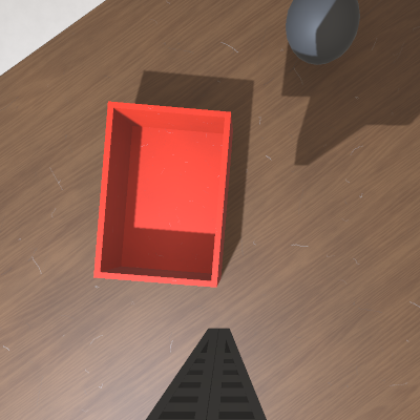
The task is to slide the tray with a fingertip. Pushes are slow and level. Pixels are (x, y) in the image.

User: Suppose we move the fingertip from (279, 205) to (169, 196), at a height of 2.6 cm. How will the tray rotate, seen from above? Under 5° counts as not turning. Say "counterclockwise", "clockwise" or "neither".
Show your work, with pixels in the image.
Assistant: In the image, it goes mostly left.
The center of mass is at (171, 198). Projected to the push's height, it's at (167, 196).
The push's line passes through the center of mass.
Pushing left, through the center of mass, slides it with almost no turn.
Answer: neither
